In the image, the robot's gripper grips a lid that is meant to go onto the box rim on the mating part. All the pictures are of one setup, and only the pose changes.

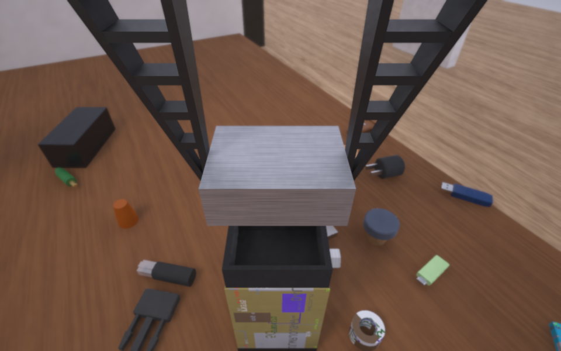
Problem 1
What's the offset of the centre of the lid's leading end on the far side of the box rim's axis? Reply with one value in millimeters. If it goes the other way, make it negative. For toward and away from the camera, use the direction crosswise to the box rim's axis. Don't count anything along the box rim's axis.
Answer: 0.0
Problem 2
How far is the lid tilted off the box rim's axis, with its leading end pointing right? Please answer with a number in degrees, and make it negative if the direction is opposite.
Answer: 0
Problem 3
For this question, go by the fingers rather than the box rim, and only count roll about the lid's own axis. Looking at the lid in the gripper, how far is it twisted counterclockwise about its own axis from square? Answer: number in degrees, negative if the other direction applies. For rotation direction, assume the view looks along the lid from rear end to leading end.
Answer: 0
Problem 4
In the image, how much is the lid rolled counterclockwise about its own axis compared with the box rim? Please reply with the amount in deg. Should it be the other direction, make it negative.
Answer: 0
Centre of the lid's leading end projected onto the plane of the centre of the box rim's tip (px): [277, 236]

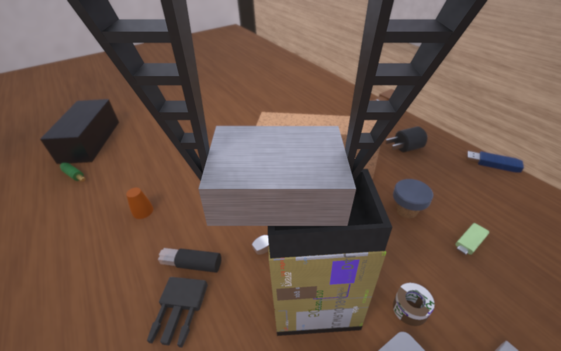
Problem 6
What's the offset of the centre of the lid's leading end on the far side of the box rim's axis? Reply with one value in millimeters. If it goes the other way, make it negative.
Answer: -3.4
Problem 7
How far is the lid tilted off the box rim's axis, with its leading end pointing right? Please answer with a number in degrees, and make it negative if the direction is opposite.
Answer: -3
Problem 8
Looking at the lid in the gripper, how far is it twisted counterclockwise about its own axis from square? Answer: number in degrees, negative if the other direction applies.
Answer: 0
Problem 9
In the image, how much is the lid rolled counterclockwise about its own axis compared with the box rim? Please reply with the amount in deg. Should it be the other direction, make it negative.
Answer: -3
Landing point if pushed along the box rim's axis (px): [278, 202]

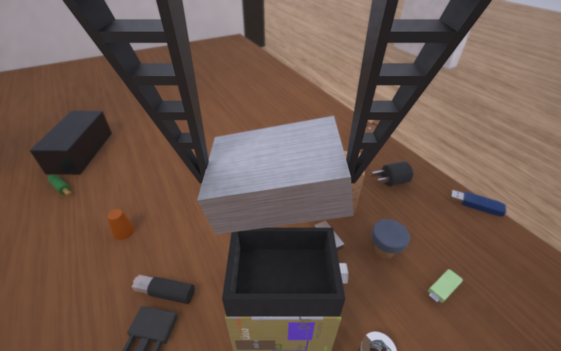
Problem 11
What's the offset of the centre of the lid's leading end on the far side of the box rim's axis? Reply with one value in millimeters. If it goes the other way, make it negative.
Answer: 17.5
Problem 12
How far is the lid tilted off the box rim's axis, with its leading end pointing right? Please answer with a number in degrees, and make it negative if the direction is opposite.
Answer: 12
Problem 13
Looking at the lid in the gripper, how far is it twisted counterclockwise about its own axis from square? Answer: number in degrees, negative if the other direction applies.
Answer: 0
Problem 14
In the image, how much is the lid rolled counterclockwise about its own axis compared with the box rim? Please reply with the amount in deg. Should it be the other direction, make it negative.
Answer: 0
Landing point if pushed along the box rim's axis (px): [281, 232]

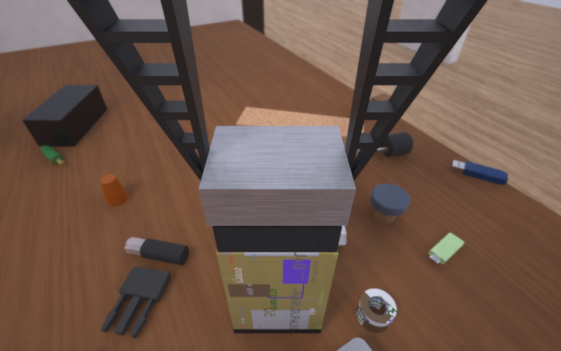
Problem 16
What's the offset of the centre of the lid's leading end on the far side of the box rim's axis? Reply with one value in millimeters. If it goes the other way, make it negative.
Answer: 0.0
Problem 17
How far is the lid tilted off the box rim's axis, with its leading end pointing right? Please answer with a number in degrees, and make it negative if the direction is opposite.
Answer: 0
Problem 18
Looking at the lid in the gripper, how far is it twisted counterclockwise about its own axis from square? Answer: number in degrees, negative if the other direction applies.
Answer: 0
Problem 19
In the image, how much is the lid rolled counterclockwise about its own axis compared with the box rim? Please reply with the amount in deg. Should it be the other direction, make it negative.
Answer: 0
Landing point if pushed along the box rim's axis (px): [277, 194]

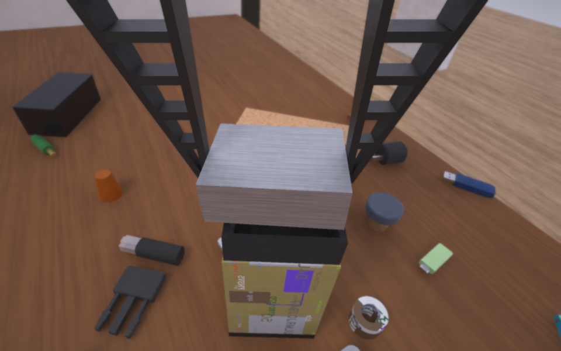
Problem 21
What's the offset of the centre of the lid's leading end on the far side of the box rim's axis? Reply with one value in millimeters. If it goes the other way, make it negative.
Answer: 1.9
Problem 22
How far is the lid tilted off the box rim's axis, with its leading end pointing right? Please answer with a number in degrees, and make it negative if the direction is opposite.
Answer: 4
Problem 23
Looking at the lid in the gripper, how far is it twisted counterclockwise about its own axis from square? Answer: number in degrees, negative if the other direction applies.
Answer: -4
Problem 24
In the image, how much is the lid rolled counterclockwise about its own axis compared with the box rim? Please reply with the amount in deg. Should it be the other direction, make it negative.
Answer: -4
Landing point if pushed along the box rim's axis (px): [276, 201]

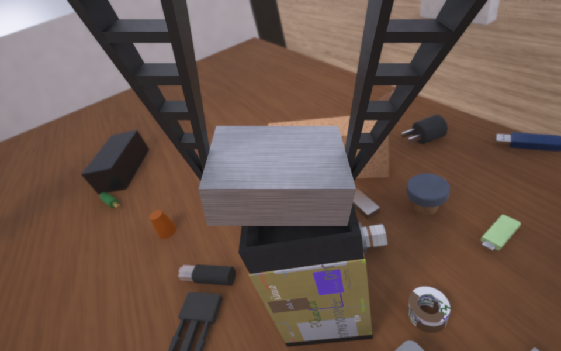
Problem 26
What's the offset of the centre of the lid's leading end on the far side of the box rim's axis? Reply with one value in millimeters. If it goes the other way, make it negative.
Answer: 3.0
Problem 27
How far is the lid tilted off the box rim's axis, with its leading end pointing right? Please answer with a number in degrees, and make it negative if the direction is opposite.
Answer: -13
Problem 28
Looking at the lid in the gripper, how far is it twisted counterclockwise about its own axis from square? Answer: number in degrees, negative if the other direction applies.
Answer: 0
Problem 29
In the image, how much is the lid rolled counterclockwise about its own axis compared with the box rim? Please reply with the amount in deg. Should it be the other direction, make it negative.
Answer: 0
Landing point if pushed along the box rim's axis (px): [283, 209]
